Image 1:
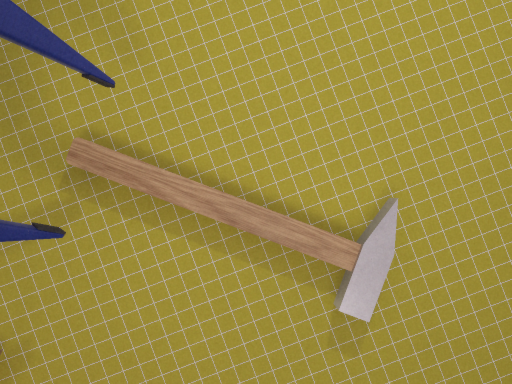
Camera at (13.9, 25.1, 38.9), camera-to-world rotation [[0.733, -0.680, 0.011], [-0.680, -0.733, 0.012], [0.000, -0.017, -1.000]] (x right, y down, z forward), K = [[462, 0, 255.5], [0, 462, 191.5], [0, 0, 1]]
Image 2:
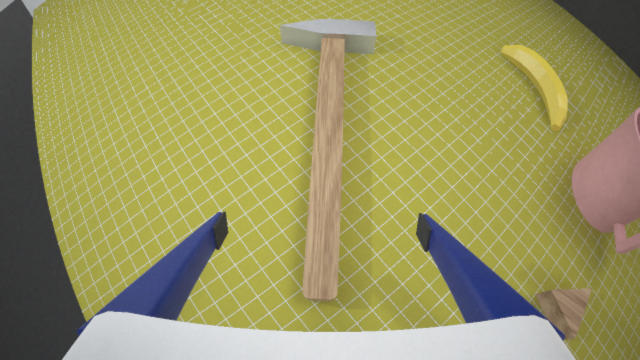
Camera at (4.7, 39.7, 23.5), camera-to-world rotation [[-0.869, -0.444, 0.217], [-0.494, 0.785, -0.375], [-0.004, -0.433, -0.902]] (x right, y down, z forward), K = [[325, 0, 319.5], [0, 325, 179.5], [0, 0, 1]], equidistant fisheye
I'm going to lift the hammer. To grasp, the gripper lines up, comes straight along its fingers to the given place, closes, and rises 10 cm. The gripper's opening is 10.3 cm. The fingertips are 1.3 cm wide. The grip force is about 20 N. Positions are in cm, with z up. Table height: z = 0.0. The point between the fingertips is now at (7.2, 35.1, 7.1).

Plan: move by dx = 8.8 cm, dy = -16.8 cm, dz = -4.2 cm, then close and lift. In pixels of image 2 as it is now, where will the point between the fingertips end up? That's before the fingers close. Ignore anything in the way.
(327, 43)

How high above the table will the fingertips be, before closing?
2.9 cm

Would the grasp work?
No
